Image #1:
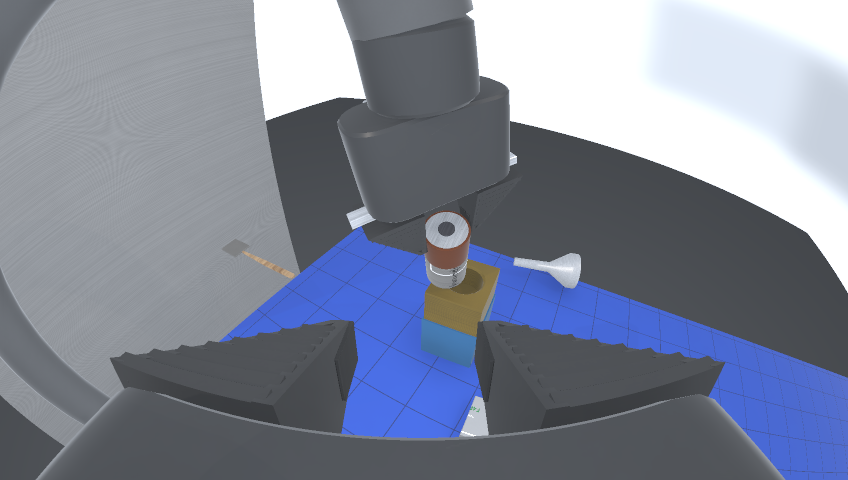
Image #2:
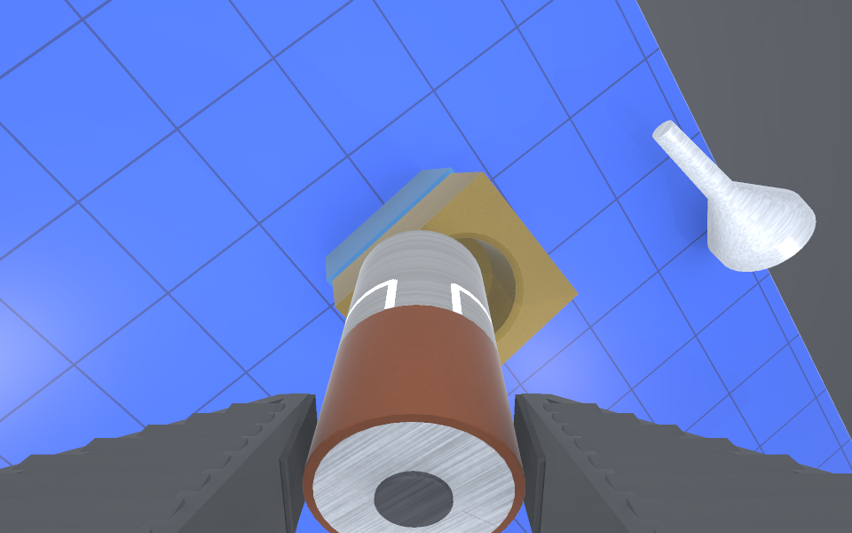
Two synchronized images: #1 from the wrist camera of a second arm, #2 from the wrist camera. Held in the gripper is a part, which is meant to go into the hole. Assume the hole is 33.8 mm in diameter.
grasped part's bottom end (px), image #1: (446, 270)
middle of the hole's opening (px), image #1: (464, 278)
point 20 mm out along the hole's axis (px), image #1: (466, 261)
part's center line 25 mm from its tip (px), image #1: (446, 256)
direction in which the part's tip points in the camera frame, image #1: [0.06, 0.55, 0.83]
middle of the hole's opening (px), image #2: (465, 295)
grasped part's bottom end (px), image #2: (420, 286)
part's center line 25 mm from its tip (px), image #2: (418, 344)
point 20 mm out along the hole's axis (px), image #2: (488, 314)
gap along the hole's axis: 10.1 mm
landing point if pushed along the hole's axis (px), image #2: (413, 278)
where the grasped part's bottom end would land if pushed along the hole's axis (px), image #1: (445, 279)
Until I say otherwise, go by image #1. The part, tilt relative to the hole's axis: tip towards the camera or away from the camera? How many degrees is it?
21 degrees away
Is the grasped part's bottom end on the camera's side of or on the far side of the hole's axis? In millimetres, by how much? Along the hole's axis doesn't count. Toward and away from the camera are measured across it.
3.7 mm to the camera's side
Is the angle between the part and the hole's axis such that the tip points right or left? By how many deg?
1 degree right
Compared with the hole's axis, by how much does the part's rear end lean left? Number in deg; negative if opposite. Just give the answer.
+1
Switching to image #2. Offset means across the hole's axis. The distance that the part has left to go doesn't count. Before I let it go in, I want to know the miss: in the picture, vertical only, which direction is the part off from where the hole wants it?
Up
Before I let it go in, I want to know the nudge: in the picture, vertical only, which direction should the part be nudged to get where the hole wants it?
Down
